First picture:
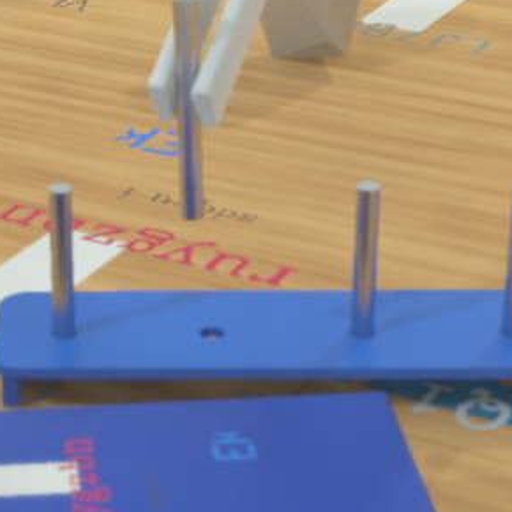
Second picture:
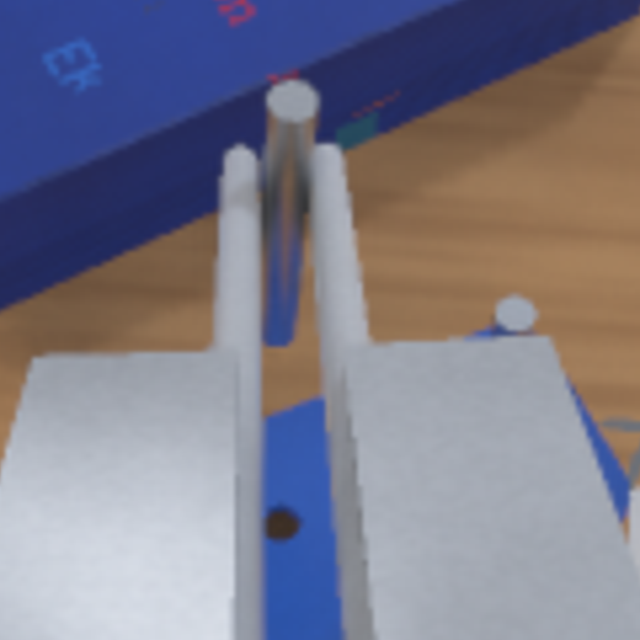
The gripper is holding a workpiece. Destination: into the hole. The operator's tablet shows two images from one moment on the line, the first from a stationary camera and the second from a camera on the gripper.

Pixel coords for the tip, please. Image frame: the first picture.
(192, 216)
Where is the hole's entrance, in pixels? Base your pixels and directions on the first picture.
(212, 332)
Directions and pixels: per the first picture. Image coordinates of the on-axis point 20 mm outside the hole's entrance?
(213, 231)
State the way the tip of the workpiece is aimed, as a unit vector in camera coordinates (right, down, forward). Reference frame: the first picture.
[0.07, 0.92, 0.39]
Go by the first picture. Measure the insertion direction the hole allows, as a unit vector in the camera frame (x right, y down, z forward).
[0.03, 0.90, 0.42]
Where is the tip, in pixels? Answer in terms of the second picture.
(276, 329)
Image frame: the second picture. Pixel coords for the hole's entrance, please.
(280, 523)
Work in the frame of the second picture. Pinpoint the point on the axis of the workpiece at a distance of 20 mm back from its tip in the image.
(284, 223)
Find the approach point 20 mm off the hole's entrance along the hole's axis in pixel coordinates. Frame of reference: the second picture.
(278, 447)
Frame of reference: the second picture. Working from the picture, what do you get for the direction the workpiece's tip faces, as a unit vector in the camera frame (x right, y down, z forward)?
[-0.06, 0.58, 0.82]
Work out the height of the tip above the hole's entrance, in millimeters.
27.2 mm
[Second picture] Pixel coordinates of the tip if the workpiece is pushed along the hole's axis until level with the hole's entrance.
(278, 445)
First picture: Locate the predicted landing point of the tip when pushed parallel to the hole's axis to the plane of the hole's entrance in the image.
(191, 357)
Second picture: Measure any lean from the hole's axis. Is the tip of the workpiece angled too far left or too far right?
Too far left
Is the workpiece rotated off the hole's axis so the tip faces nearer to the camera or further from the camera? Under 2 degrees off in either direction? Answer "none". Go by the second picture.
none
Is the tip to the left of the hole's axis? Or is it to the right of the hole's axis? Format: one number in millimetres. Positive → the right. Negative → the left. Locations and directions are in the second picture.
0.0
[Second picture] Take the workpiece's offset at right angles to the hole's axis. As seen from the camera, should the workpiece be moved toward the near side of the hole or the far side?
near
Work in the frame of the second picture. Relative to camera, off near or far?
Far
